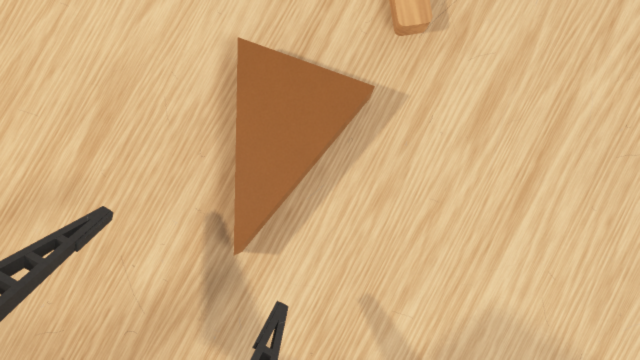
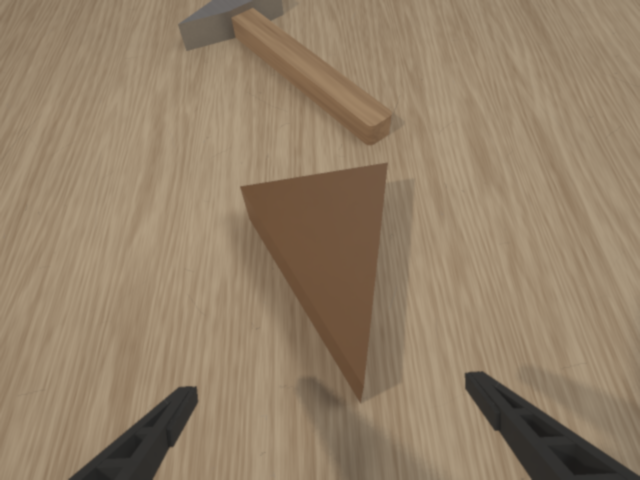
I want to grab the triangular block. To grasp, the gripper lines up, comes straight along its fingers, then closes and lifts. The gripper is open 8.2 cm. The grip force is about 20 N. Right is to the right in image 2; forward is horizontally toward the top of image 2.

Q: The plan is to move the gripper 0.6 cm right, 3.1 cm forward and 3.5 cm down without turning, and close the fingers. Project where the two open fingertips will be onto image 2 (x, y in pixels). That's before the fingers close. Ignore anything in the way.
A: (245, 337) and (444, 327)

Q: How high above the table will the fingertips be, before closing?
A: 1.9 cm

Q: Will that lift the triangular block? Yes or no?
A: Yes

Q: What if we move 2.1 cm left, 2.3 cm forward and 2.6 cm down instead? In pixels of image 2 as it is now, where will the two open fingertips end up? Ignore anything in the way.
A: (172, 348) and (383, 337)

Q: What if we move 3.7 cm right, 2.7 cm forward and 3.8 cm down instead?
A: (321, 347) and (521, 337)

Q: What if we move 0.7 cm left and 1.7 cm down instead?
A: (190, 405) and (431, 393)
